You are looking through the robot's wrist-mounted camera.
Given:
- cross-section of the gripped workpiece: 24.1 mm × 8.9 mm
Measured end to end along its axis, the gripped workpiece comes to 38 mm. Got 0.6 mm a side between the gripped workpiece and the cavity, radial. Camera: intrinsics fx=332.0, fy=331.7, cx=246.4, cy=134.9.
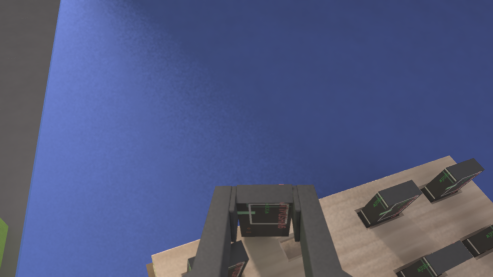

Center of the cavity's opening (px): [305, 241]
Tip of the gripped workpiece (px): [264, 228]
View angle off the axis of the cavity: 28.6 deg
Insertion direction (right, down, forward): [-0.16, 0.63, 0.76]
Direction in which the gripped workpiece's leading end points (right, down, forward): [0.05, 0.61, 0.79]
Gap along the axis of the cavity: 4.0 mm
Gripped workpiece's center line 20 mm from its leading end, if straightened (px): [273, 210]
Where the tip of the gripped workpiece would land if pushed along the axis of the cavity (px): [263, 231]
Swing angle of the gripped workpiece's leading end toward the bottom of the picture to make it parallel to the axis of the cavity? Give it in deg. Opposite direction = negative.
1.8
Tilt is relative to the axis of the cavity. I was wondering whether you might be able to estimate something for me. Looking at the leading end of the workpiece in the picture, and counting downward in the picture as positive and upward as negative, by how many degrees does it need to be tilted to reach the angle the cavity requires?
+1.8°
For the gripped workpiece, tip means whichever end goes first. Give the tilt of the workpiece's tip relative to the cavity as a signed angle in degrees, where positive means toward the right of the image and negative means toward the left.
+11.9°
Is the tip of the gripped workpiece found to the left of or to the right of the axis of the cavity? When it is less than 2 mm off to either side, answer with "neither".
Left
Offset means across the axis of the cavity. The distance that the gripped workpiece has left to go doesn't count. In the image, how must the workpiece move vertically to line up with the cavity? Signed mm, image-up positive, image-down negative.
-3.9 mm
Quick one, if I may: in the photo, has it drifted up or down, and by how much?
Up, 3.9 mm
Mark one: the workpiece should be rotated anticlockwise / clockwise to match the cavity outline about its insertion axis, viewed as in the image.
anticlockwise
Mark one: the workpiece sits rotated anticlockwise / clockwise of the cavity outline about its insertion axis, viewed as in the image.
clockwise
